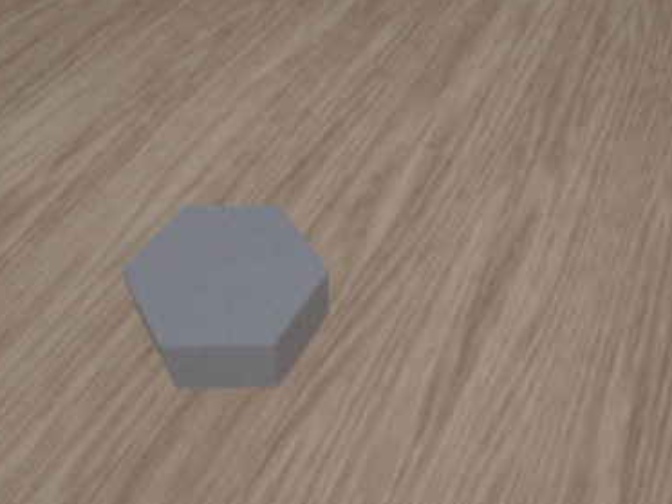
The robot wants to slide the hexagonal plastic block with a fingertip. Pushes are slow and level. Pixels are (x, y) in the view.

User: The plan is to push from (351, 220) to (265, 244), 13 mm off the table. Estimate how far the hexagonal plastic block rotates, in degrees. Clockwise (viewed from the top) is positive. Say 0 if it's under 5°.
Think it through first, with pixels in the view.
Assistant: In the view, it goes mostly left.
The center of mass is at (230, 293). Projected to the push's height, it's at (229, 287).
The push's line passes above the center of mass.
Pushing left, above the center of mass, turns it counterclockwise.
Answer: -14
